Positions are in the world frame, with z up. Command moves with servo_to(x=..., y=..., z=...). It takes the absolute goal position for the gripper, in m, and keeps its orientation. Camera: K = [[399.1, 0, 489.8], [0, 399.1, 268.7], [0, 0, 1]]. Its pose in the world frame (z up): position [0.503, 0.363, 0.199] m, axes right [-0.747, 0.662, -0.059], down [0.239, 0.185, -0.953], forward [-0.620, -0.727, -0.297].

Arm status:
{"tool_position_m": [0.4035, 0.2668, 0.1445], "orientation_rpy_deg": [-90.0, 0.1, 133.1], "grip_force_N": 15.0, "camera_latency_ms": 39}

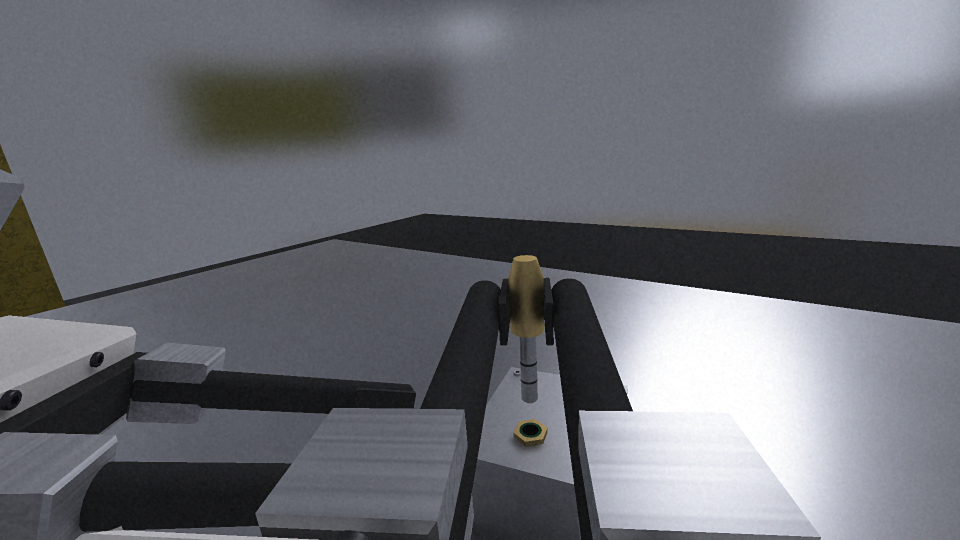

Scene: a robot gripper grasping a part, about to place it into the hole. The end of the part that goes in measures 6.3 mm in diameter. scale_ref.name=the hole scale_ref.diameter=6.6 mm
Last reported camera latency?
39 ms
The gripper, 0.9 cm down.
servo_to(x=0.4035, y=0.2668, z=0.1355)
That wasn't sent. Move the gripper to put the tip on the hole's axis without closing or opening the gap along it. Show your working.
Now at [0.4035, 0.2668, 0.1445]
Move by [0.0000, -0.0001, 0.0000]
x: 0.4035 + 0.0000 = 0.4035
y: 0.2668 - 0.0001 = 0.2667
z: 0.1445 + 0.0000 = 0.1445
So: servo_to(x=0.4035, y=0.2667, z=0.1445)
